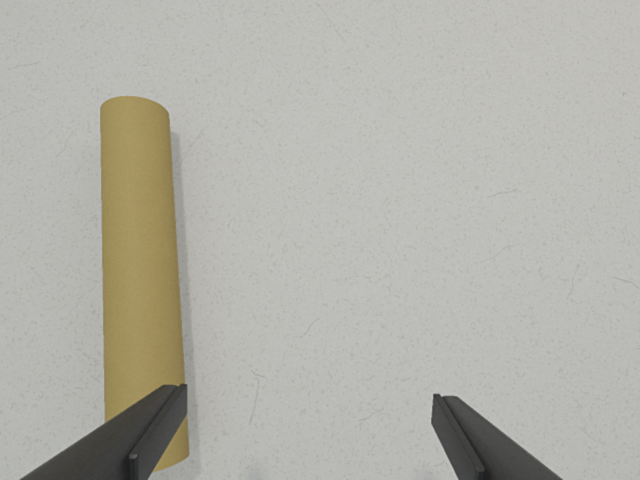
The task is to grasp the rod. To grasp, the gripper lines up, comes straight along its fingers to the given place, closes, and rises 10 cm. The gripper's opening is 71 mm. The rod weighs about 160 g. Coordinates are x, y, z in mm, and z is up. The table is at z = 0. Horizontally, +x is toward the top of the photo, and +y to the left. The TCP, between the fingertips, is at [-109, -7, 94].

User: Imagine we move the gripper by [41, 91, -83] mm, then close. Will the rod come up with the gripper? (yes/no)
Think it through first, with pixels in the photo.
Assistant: Open fingertips: [69, 286] and [205, 292]
Their height above the table: 11 mm
Way in: clear.
The fingers overlap it by 27 mm from their tips.
Width at the pads: 36 mm
Once gripped, the pads press on it about 10° from head-on.
Weight: about 160 g
Center of mass: [141, 271]
The pads can hold that.
Answer: yes

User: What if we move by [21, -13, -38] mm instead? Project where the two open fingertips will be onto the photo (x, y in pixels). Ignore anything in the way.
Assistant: [254, 325] and [430, 333]

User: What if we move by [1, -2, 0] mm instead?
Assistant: [195, 395] and [438, 405]
